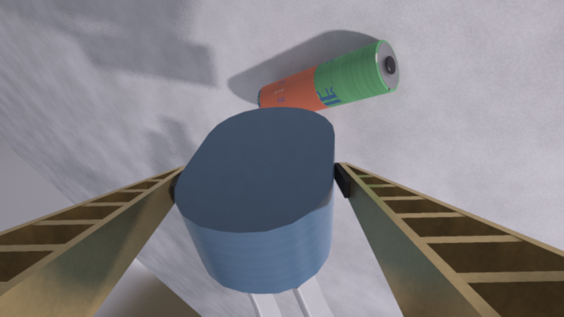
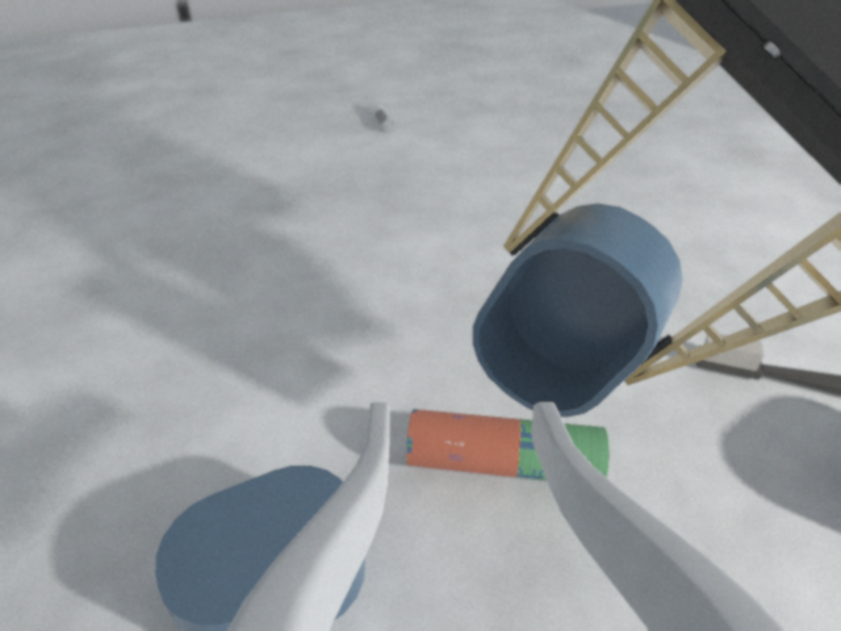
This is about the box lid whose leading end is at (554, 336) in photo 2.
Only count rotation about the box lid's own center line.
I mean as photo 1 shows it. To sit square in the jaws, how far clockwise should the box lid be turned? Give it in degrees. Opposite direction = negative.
-10.8
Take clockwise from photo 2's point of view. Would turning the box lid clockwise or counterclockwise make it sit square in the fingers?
clockwise
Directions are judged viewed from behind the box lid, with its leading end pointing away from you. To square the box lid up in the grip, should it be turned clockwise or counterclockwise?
counterclockwise
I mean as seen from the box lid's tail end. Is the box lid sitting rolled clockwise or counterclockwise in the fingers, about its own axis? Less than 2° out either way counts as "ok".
clockwise
